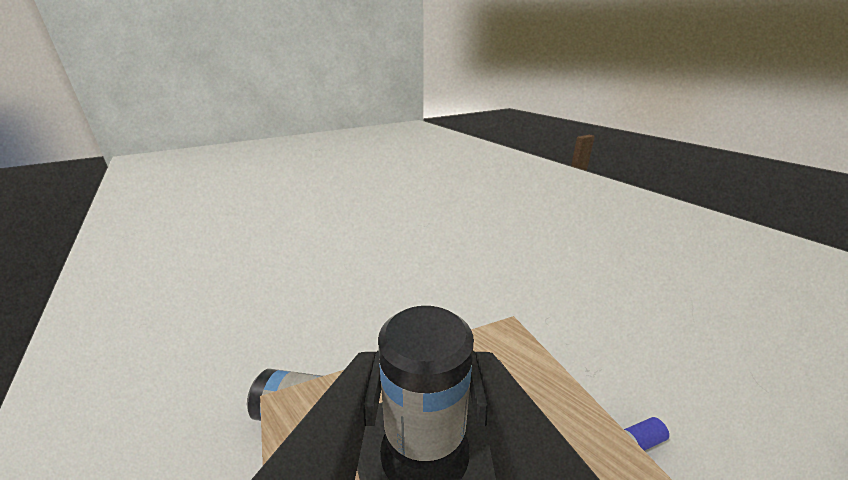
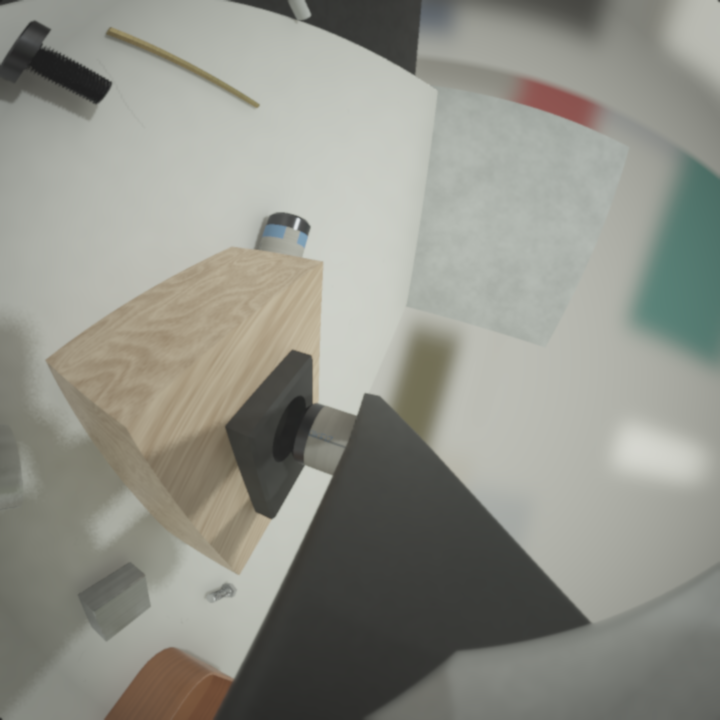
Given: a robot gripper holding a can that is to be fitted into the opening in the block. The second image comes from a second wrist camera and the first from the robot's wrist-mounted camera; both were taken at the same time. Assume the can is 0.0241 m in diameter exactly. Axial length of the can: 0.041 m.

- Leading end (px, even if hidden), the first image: [425, 432]
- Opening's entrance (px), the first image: [424, 448]
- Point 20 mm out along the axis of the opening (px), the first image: [424, 405]
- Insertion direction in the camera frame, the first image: [0.00, 0.87, 0.49]
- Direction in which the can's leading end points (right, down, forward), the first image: [-0.01, 0.88, 0.47]
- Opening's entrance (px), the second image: [290, 429]
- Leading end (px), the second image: [302, 430]
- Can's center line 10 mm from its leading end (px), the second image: [327, 439]
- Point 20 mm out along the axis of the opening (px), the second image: [339, 447]
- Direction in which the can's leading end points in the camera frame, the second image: [-0.94, -0.28, 0.18]
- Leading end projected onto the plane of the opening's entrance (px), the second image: [293, 427]
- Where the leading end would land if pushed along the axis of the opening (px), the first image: [425, 441]
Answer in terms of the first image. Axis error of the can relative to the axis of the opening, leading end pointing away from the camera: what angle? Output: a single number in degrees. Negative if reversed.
-1
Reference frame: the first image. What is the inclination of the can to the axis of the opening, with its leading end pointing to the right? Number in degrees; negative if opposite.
0
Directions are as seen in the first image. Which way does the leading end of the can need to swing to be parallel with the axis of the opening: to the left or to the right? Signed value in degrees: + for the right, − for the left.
0
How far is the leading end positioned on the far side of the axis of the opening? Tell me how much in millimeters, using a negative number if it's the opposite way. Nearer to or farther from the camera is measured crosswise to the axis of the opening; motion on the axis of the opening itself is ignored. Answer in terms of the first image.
2
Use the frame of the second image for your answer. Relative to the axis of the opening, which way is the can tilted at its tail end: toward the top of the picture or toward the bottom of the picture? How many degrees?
0°
